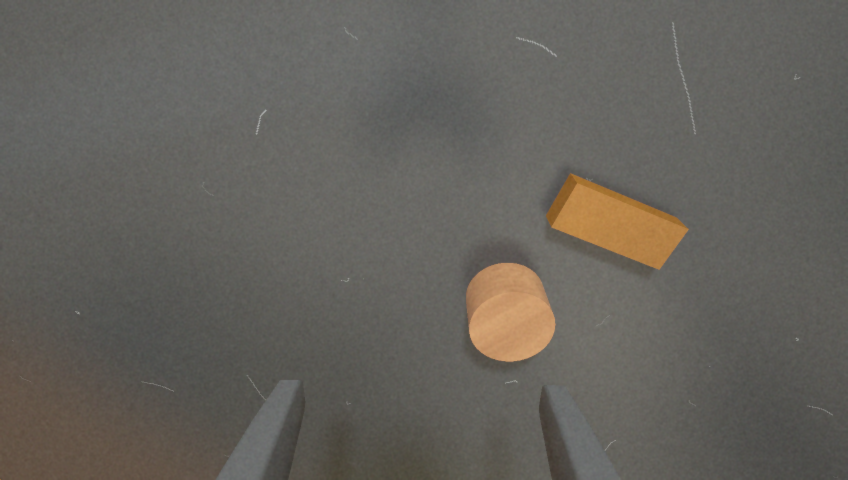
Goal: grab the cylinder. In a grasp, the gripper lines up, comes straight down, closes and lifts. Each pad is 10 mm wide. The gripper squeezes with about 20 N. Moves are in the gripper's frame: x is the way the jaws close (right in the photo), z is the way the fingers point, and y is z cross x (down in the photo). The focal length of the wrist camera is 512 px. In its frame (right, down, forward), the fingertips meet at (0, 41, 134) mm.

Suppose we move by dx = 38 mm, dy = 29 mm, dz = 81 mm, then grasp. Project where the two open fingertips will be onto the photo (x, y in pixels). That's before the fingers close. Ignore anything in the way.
(441, 308) and (586, 310)

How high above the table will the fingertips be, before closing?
15 mm

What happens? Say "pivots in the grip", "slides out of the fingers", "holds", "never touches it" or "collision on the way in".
holds
